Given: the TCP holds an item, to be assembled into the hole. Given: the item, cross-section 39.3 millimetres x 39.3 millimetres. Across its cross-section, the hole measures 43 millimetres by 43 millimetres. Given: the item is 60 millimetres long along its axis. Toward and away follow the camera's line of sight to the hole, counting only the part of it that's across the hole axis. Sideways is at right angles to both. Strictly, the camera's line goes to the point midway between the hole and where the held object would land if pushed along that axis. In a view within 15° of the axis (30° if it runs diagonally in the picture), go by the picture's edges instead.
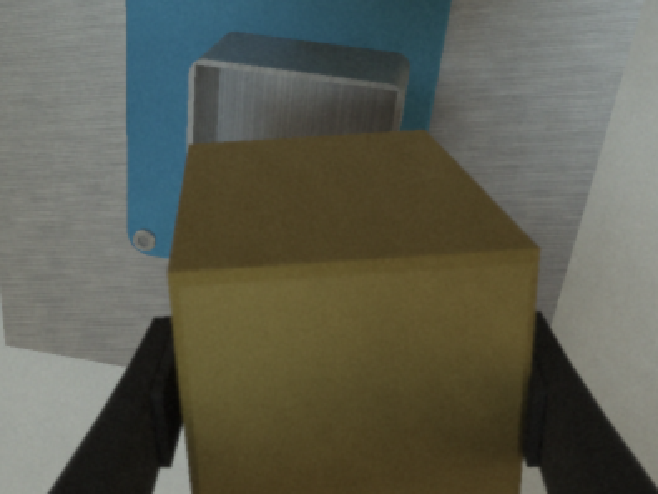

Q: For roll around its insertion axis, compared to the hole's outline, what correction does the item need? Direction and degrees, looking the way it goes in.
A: Clockwise 8.0°
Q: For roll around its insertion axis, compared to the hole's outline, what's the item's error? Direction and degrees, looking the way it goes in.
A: Counterclockwise 8.0°
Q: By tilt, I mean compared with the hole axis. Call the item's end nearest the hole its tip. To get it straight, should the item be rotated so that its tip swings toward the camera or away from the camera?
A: Toward the camera
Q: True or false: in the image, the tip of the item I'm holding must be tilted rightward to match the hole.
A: True
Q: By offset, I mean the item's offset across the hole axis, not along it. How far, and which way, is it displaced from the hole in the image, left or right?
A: 10.0 mm right
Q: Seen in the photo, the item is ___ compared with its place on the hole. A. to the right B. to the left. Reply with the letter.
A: A
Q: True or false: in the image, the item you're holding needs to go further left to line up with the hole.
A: True
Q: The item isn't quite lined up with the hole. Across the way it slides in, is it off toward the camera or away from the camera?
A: toward
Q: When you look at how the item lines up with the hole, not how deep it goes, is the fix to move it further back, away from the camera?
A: Yes
